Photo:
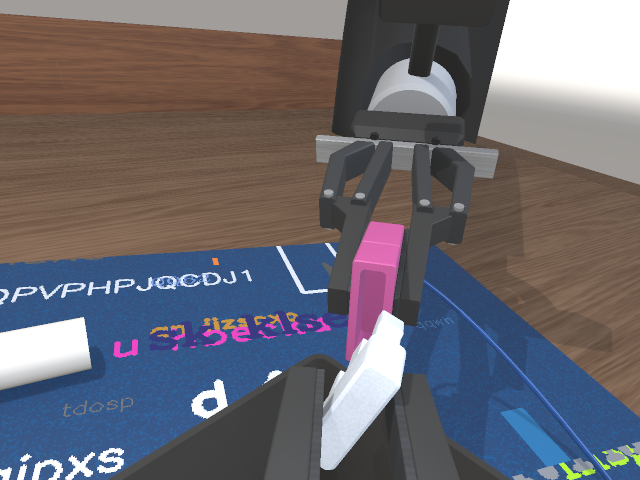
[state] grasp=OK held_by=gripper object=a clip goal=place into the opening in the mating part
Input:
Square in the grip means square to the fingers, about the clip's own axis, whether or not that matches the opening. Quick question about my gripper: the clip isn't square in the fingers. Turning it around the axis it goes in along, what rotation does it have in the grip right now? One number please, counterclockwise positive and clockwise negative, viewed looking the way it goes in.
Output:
-25.1°
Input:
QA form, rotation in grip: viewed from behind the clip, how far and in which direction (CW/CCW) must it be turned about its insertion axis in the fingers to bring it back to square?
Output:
25.1° CCW
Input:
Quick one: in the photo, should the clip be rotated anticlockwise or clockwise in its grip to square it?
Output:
It should be rotated anticlockwise in its grip.
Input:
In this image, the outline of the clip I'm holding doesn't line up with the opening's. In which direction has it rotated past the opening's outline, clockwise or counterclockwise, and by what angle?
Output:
Clockwise, 25.1°.
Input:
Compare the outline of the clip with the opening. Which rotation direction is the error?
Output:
Clockwise
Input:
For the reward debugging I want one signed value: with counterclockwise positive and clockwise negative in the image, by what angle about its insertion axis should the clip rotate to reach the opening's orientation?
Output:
25.1°
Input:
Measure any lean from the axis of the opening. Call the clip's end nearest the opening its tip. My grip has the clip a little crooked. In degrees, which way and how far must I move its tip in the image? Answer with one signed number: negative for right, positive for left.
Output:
2.2°
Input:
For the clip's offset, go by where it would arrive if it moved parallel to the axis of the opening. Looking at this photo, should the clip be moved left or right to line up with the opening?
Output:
It should be moved left.
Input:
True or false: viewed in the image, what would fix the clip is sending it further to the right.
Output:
False
